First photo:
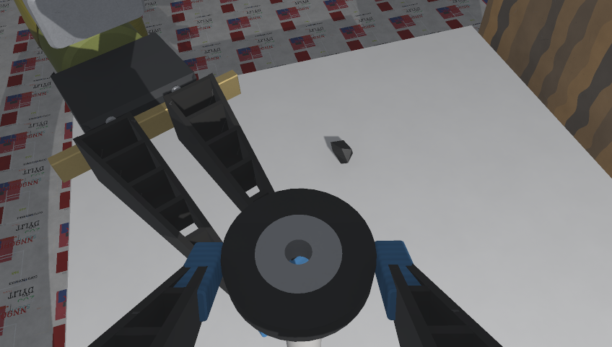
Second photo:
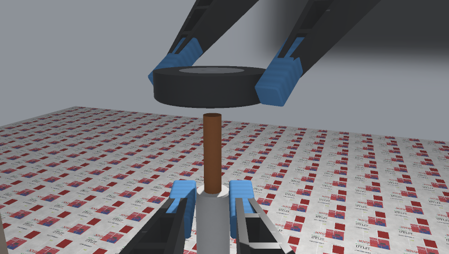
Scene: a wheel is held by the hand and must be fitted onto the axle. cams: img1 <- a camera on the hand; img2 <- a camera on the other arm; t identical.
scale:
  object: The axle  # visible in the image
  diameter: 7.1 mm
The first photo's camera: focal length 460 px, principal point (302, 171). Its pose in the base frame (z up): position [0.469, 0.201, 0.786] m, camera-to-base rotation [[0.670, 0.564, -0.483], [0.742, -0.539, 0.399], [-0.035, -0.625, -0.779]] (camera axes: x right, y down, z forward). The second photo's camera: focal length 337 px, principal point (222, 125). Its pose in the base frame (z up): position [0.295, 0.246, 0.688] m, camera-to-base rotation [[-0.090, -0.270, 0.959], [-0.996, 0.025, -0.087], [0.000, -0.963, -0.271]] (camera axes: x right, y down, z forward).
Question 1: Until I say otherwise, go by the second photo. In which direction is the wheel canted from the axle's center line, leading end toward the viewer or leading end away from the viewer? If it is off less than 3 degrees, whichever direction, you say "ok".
ok
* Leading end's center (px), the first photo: (299, 268)
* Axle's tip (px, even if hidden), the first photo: (299, 278)
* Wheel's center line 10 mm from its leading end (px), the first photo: (298, 252)
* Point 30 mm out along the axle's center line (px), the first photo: (296, 227)
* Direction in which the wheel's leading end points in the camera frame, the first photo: [0.02, 0.61, 0.79]
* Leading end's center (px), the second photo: (211, 97)
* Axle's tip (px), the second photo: (212, 114)
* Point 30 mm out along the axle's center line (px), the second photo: (211, 33)
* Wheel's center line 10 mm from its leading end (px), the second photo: (211, 70)
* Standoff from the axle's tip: 6.7 mm
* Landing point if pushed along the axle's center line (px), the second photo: (212, 114)
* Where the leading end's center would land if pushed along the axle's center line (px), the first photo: (300, 278)
